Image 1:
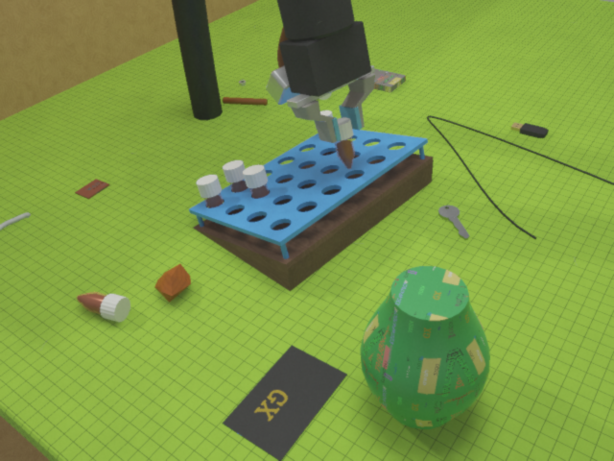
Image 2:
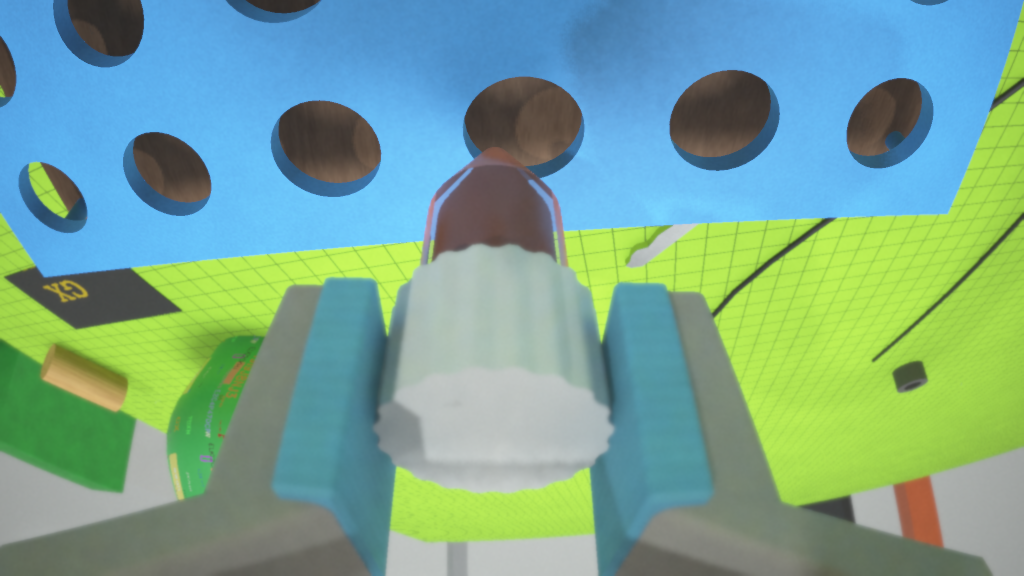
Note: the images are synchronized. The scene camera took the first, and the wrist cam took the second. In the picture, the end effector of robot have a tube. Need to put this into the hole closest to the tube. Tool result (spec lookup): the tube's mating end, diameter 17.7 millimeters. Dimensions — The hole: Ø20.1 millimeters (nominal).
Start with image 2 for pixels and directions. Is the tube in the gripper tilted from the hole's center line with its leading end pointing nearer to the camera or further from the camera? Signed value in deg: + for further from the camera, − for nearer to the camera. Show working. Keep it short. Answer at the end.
If it were straight, the tube would be seen about 33° from end-on
It's seen about 31° from end-on
Its back end leans 33 - 31 = 2° nearer to the camera, so its leading end points further from the camera
Answer: +2

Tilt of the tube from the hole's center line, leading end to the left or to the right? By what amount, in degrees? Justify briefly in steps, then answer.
Leading end at [495, 159]
30 mm back along its center line: [494, 297]
If it were straight, that would be at [491, 305]
The difference has a component of 3.3 px to the right
At about 8.8 px/mm, that's 3.3 / 8.8 = 0.4 mm
Its back end leans asin(0.4 / 30) = 1° that way, so its leading end points to the left
Answer: left, 1°

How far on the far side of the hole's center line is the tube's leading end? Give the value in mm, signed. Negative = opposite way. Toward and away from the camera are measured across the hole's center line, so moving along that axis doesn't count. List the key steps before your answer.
Image 2: leading end at [495, 159], hole at [523, 131]
Image 1: leading end at [349, 168], hole at [354, 174]
Let g be the gap along the axis, d the offset away from image 2's camera, and s the offset to the right in image 2
s ≈ -4.6 mm
In image 2 it looks 4.1 mm out along the axis: 0.51 g + 0.86 d + 0.04 s = 4.1
In image 1 it looks 6.7 mm out along the axis: 0.91 g - 0.33 d + 0.27 s = 6.7
Solving: g = 8.7 mm, d = -0.2 mm
Answer: -0.2

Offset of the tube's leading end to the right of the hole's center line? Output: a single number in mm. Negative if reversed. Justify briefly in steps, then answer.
Leading end at [495, 159], hole at [523, 131]
Gap along the axis ≈ 8.7 mm
Pushed straight in, it lands at [496, 130]
Its miss has a component of 27.8 px to the left
Scale that way ≈ 6.08 px/mm
Offset = 27.8 / 6.08 = 4.6 mm
Answer: -4.6
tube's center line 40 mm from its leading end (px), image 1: [340, 130]
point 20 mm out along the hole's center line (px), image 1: [350, 156]
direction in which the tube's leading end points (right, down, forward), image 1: [0.24, 0.86, 0.45]
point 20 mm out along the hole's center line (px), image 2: [526, 205]
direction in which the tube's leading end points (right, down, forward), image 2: [-0.02, -0.68, 0.73]
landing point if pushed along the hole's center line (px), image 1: [351, 176]

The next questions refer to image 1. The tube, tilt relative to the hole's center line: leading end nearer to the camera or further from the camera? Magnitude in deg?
nearer, 2°

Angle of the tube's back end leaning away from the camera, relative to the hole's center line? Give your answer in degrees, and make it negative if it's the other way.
+2
